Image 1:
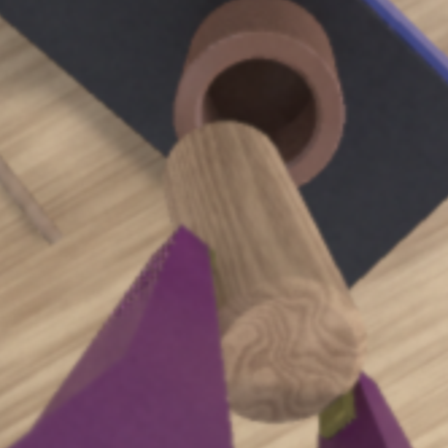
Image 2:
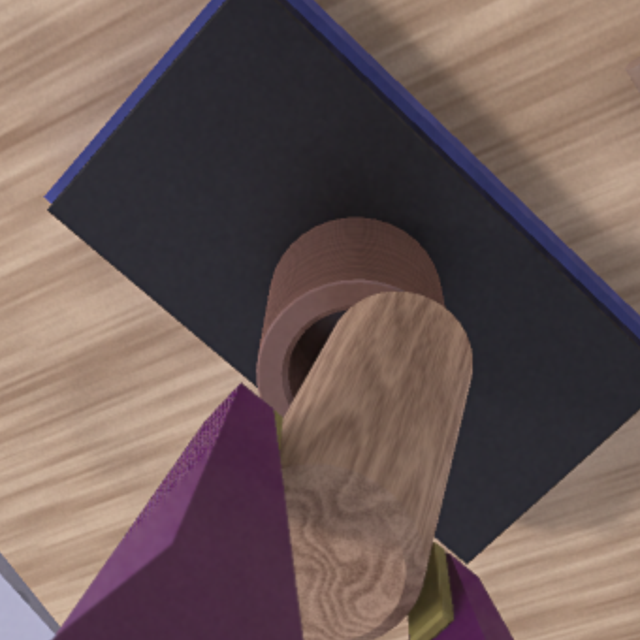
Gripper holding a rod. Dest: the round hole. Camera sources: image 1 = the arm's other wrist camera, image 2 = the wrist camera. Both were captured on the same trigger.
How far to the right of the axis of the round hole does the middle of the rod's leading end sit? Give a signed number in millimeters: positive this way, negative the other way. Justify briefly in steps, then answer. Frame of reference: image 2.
Tip at (401, 358), round hole at (356, 376)
Gap along the axis ≈ 12.9 mm
Pushed straight in, it lands at (398, 331)
Its miss has a component of 44.1 px right
Scale that way ≈ 5.73 px/mm
Offset = 44.1 / 5.73 = 7.7 mm
Final answer: 7.7
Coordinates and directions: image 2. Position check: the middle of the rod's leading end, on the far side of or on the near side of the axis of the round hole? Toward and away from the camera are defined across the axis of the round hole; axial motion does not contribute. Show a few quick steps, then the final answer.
Image 2: tip at (401, 358), round hole at (356, 376)
Image 1: tip at (222, 175), round hole at (258, 116)
Let g be the gap along the axis, d the offset away from image 2's camera, and s the offset to the right in image 2
s ≈ 7.7 mm
In image 2 it looks -2.9 mm out along the axis: 0.37 g + 0.93 d - 0.04 s = -2.9
In image 1 it looks 12.0 mm out along the axis: 0.28 g - 0.96 d + 0.09 s = 12.0
Solving: g = 13.0 mm, d = -8.0 mm
Final answer: near side
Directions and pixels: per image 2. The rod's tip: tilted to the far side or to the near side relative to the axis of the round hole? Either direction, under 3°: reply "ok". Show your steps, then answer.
Tip at (401, 358)
50 mm back along its center line: (351, 483)
If it were straight, that would be at (414, 495)
The difference has a component of 12.7 px to the near side
At about 6.87 px/mm, that's 12.7 / 6.87 = 1.8 mm
Its tail end leans asin(1.8 / 50) = 2° that way, so its tip points to the far side
Final answer: ok
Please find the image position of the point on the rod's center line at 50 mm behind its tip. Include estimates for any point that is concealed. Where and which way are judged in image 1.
(261, 287)
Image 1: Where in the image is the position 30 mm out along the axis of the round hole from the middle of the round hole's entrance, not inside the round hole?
(257, 163)
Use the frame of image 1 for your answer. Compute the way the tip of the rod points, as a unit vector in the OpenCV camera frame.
[-0.16, -0.43, 0.89]
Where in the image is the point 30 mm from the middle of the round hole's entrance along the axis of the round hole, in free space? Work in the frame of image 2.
(357, 448)
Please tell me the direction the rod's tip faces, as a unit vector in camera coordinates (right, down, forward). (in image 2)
[0.17, -0.38, 0.91]
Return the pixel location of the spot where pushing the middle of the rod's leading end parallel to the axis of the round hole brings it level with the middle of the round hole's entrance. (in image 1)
(224, 155)
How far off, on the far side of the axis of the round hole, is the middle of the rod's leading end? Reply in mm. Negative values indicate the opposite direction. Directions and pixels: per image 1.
9.0
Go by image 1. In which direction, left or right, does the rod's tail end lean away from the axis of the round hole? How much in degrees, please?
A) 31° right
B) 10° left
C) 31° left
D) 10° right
D
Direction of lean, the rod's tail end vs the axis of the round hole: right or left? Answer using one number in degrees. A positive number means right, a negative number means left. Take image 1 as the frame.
10
